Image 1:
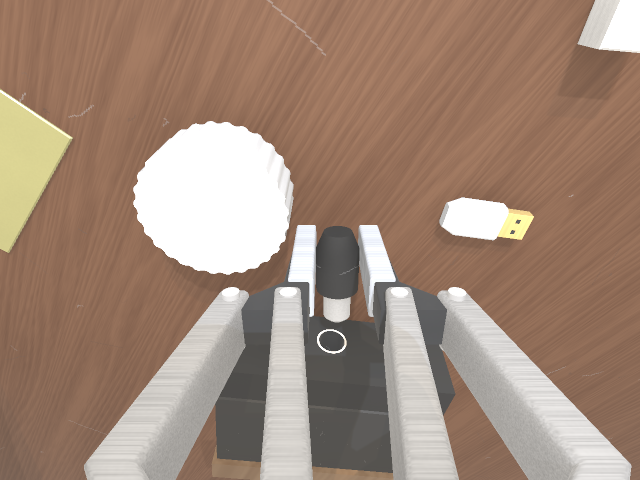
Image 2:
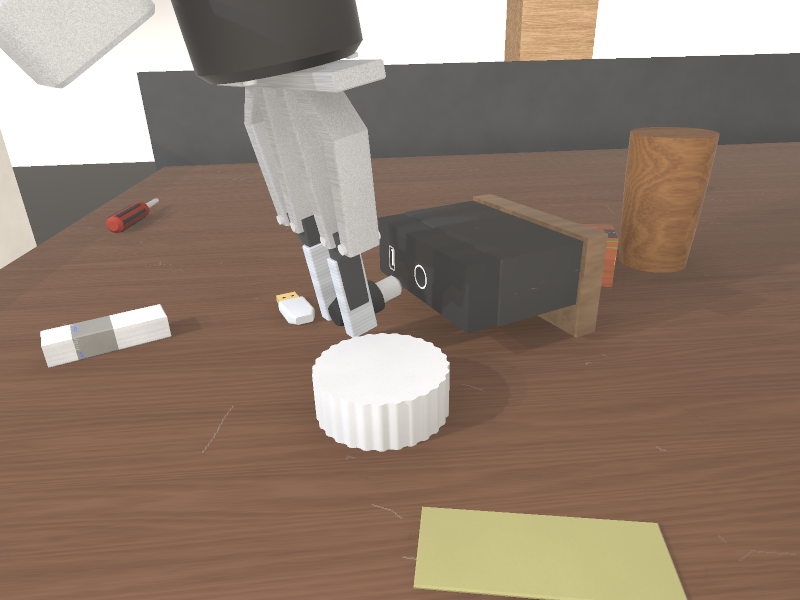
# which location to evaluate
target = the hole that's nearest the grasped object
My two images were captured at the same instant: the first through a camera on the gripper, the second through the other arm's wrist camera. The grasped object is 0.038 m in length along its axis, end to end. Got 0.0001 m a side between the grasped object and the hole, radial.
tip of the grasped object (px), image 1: [336, 316]
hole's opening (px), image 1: [331, 340]
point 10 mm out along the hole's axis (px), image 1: [335, 324]
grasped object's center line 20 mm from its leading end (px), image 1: [337, 274]
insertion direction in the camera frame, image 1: [-0.14, 0.82, 0.55]
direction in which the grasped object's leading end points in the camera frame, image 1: [0.00, 0.92, 0.40]
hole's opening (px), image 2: [420, 276]
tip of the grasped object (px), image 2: [397, 284]
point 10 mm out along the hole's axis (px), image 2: [403, 280]
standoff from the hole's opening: 13.7 mm
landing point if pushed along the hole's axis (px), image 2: [420, 278]
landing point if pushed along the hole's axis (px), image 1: [331, 338]
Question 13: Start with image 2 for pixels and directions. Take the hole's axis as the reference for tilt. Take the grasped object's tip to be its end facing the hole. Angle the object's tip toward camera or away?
toward
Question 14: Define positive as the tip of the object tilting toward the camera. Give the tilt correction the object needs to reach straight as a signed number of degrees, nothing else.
3
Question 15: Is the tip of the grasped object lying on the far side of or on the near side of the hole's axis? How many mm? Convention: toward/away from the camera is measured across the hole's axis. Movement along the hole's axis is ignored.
0.4 mm to the far side
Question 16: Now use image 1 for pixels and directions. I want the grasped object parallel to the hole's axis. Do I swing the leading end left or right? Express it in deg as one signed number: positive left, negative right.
+10
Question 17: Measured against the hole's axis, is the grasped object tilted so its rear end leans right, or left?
left
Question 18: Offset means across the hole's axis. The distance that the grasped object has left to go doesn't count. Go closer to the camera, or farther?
Closer.
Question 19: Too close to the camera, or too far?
Too far.
